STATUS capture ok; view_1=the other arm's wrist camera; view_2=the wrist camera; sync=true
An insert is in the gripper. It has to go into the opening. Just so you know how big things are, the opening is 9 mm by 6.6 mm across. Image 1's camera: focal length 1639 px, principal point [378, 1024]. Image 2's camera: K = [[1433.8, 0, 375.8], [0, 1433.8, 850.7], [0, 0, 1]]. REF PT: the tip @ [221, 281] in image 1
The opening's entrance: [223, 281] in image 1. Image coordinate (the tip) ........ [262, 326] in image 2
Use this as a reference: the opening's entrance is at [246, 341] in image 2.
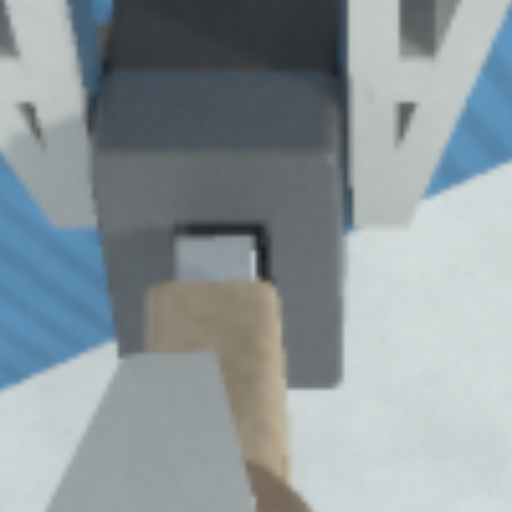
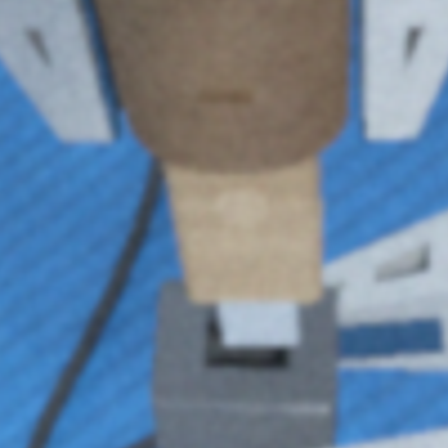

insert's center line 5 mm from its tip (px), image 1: [220, 328]
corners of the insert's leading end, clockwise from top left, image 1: [177, 236], [253, 232], [262, 325], [190, 328]
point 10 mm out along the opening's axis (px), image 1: [216, 370]
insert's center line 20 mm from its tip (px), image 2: [245, 182]
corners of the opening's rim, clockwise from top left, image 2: [207, 316], [288, 319], [286, 366], [203, 364]
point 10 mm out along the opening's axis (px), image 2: [241, 273]
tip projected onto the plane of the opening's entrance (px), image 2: [263, 342]
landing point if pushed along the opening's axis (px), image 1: [222, 259]
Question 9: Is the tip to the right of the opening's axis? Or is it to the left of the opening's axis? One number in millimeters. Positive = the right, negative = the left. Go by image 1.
0
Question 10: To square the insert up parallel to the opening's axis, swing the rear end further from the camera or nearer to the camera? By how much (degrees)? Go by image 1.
2° nearer
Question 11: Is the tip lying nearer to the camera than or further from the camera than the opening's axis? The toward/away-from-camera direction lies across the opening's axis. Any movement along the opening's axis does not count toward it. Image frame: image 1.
nearer
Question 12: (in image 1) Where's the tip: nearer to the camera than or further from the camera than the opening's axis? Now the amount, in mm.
2 mm nearer
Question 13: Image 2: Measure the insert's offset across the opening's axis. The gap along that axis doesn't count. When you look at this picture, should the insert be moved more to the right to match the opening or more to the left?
left
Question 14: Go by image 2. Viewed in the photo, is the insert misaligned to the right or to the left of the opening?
Right
